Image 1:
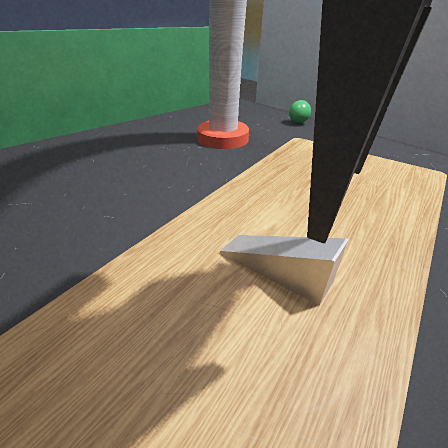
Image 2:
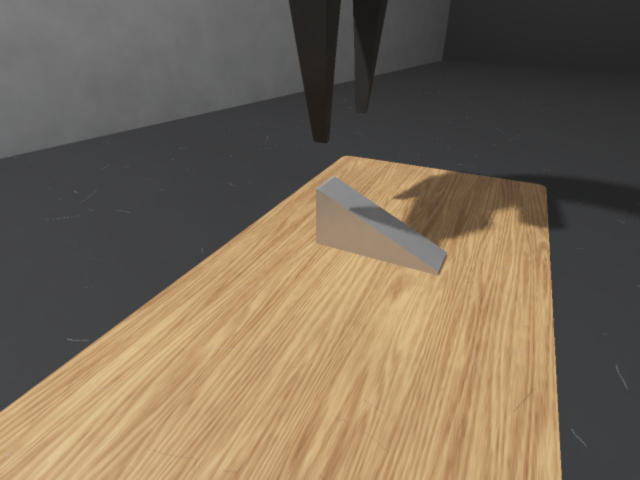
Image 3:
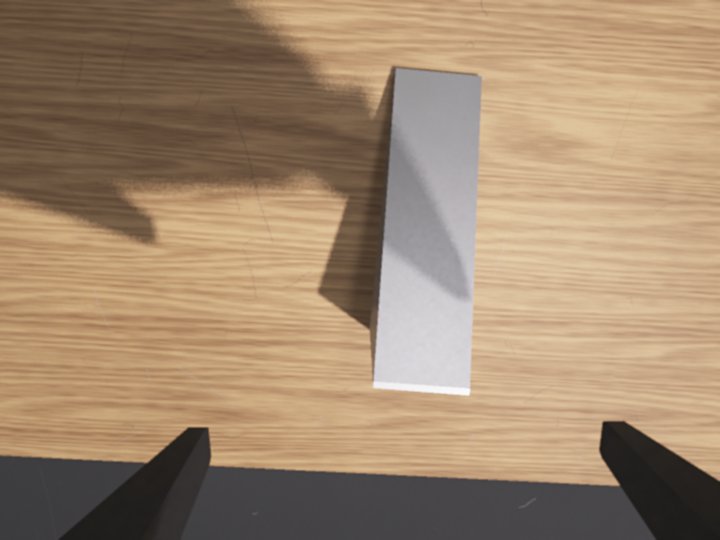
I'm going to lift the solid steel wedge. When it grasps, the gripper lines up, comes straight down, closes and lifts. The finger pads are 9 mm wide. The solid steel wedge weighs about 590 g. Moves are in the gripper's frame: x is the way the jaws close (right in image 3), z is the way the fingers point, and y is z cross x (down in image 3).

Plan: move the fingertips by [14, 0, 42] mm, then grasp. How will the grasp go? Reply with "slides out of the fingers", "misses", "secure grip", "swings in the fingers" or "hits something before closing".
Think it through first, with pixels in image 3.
Open fingertips: [292, 360] and [582, 355]
Their height above the table: 48 mm
Way in: clear.
Between the pads: nothing. They close 3 mm short of it.
Answer: misses

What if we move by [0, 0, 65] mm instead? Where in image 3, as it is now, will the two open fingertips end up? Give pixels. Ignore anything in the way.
[261, 332] and [515, 328]

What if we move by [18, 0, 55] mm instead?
[311, 343] and [579, 339]

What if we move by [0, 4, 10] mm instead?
[221, 433] and [578, 428]
